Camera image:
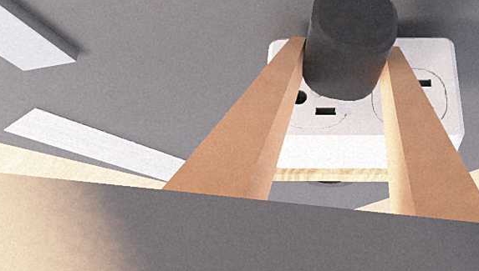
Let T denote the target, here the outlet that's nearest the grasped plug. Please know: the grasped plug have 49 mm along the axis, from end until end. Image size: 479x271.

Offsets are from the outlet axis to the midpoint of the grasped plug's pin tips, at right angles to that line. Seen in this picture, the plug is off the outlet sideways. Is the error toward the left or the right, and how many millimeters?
Toward the right, 7 mm

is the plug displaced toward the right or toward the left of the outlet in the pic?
toward the right

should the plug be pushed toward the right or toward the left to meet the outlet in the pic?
toward the left

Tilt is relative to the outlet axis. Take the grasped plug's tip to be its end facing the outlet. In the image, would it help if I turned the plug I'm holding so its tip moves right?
Yes

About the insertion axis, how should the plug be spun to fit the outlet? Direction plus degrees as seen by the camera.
CCW 5°

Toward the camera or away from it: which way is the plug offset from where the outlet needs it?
Toward

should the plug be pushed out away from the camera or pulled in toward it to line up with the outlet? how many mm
pushed out away from the camera, 5 mm

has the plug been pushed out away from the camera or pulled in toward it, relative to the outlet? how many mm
pulled in toward the camera, 5 mm
